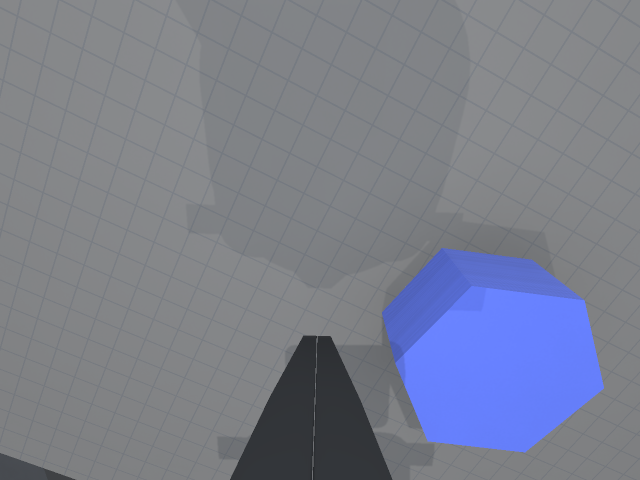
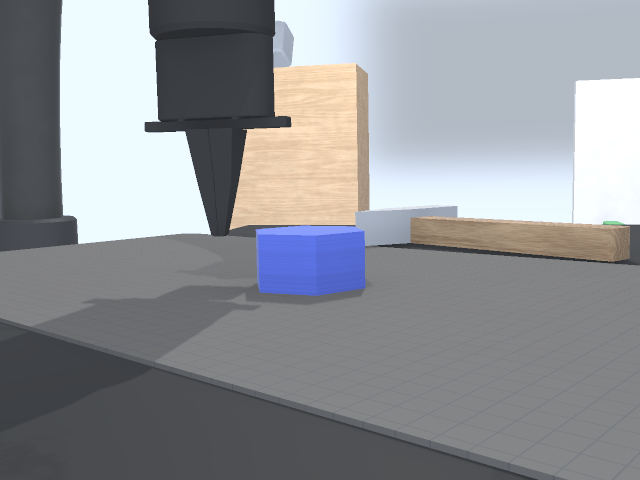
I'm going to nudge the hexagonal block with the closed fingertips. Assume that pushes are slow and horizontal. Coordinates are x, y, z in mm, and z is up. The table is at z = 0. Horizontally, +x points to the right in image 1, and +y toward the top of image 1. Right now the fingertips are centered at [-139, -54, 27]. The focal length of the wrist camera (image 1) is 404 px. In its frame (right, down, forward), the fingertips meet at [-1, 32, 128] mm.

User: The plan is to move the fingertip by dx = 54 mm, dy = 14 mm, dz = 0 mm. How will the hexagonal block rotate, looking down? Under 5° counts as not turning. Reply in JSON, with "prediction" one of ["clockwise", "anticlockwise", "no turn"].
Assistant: {"prediction": "clockwise"}

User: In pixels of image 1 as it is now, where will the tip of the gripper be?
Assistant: [493, 302]

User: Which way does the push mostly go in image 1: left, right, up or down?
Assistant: right
